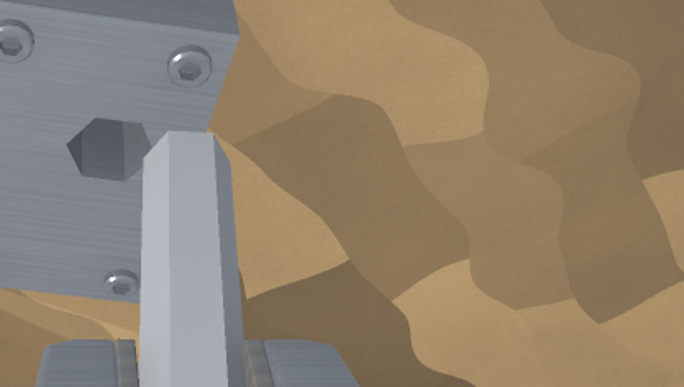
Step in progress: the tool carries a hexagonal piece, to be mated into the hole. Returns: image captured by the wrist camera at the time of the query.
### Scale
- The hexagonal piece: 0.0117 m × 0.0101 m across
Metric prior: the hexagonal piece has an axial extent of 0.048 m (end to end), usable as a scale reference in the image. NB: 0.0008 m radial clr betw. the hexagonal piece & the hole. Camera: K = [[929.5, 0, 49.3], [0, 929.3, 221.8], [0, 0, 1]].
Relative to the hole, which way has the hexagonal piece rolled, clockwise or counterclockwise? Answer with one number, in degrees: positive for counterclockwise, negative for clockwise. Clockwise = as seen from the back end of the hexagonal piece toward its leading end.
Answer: 9
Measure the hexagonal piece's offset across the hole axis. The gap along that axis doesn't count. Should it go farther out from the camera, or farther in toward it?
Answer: Farther out from the camera, 6.5 mm.
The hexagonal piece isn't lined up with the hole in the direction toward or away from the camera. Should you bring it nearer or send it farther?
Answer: Farther
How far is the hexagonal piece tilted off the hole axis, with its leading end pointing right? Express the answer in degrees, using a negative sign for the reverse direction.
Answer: 3
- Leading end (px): (186, 160)
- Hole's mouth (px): (111, 150)
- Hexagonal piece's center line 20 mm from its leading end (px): (189, 272)
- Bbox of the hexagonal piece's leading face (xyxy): [145, 130, 228, 188]
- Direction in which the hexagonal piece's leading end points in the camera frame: [0.08, -0.72, 0.69]
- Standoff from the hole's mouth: 10.5 mm
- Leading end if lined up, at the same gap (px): (112, 199)
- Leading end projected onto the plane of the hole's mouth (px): (181, 111)
